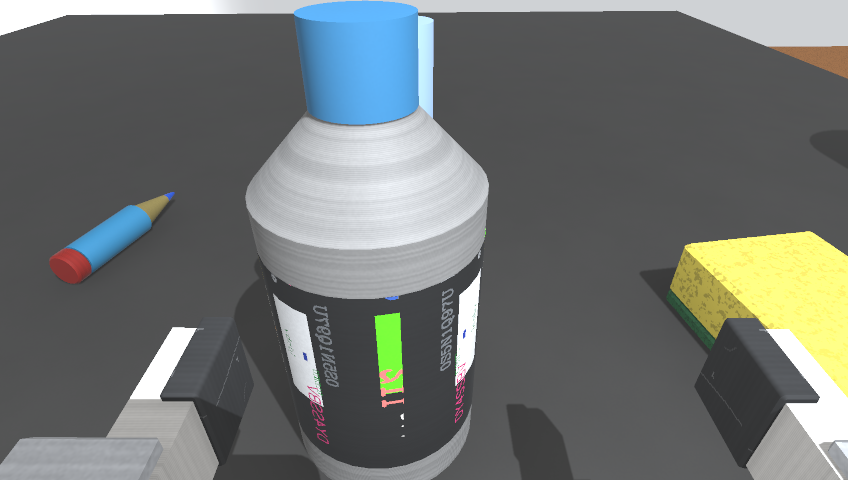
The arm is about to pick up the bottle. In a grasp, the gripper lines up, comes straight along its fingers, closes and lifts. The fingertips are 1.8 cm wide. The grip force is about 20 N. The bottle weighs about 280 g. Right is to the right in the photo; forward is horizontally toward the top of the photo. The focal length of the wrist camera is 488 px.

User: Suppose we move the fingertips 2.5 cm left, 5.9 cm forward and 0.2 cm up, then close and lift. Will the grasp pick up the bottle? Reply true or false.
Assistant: true

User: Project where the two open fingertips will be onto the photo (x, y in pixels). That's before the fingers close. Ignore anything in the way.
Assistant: (222, 204) and (536, 204)

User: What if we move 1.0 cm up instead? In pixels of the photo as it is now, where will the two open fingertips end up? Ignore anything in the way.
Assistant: (234, 316) and (724, 317)

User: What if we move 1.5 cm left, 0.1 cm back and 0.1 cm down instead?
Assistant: (176, 357) and (638, 358)
